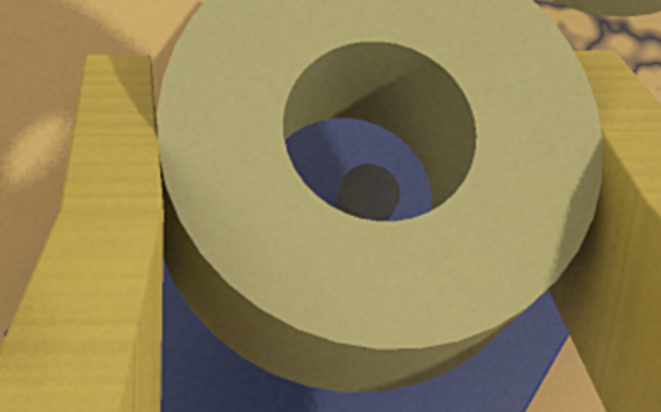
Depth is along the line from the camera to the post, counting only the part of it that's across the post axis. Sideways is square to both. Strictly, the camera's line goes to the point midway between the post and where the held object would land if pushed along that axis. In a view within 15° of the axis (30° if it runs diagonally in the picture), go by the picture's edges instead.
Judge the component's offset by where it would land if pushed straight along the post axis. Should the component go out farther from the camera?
Yes
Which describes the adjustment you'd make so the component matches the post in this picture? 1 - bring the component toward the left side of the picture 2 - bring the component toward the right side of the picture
2
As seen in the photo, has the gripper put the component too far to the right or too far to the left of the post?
It has put it too far to the left.
